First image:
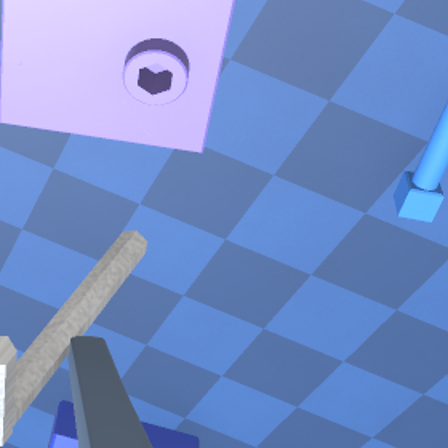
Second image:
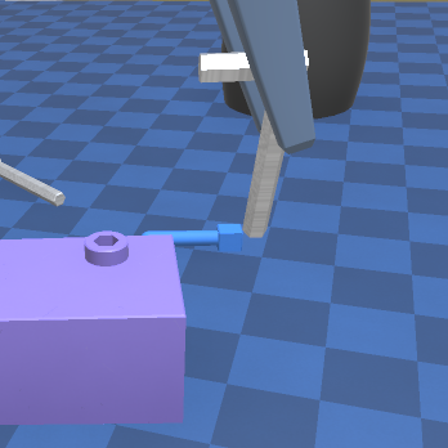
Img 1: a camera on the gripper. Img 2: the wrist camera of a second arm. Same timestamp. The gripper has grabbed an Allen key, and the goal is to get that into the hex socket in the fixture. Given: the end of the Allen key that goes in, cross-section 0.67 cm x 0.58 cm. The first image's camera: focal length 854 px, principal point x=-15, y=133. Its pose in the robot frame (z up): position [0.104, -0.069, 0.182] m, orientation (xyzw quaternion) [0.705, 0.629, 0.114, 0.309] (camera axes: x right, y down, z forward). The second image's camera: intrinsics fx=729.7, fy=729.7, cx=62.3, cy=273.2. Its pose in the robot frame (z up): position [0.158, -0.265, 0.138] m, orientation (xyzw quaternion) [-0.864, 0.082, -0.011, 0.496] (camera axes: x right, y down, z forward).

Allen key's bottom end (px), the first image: x=135, y=240
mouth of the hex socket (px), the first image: x=154, y=79
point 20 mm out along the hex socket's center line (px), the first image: x=146, y=140
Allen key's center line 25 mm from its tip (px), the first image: x=79, y=312
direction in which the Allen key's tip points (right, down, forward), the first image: [0.57, -0.49, 0.66]
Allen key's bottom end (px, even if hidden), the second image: x=254, y=230
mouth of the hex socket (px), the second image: x=106, y=240
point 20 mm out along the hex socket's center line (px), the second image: x=103, y=175
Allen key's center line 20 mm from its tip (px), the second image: x=264, y=179
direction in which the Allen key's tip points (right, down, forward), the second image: [0.07, 0.61, 0.79]
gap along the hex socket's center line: 1.1 mm
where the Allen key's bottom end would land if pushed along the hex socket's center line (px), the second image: x=254, y=233
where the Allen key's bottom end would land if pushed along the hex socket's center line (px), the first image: x=135, y=237
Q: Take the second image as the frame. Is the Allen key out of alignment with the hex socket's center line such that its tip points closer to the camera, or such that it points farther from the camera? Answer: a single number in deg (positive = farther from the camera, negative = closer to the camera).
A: 21
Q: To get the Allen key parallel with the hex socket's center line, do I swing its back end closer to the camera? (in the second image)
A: no
